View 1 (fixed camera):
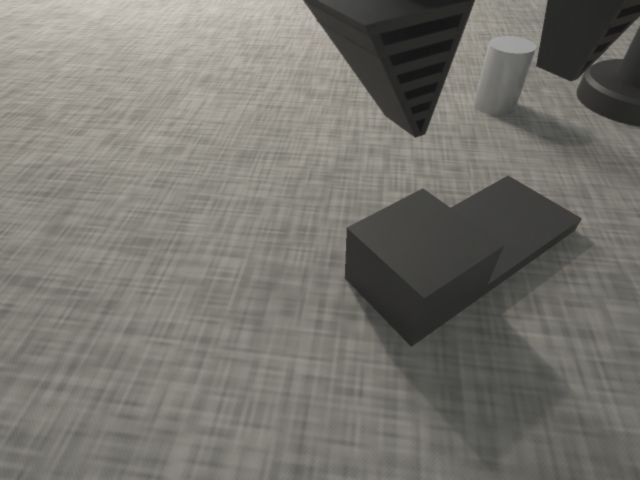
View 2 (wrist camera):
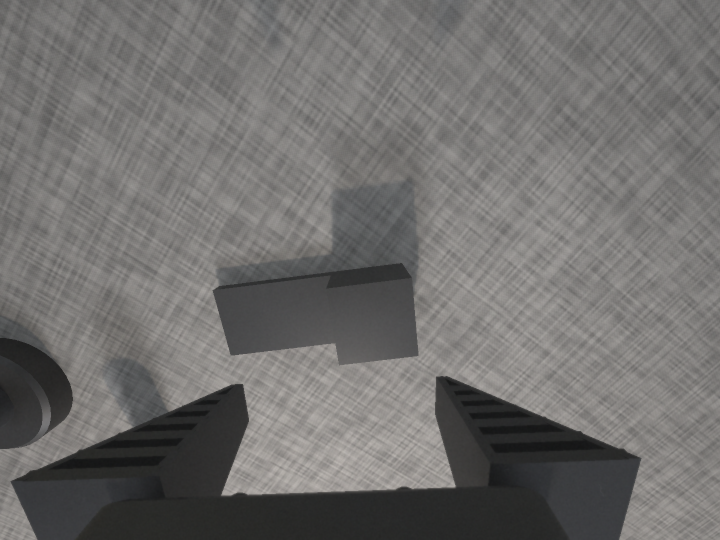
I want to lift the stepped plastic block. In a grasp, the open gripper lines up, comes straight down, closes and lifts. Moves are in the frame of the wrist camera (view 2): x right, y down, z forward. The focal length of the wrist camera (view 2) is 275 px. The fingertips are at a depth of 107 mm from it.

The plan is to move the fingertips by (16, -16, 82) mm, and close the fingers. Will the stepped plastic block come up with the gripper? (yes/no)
yes

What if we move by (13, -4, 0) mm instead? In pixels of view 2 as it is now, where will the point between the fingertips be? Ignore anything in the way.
(374, 389)

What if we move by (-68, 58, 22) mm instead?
(199, 500)

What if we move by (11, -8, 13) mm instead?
(367, 366)

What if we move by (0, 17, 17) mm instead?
(342, 418)

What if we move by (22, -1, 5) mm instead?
(395, 390)

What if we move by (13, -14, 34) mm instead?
(371, 341)

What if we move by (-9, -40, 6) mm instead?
(319, 295)
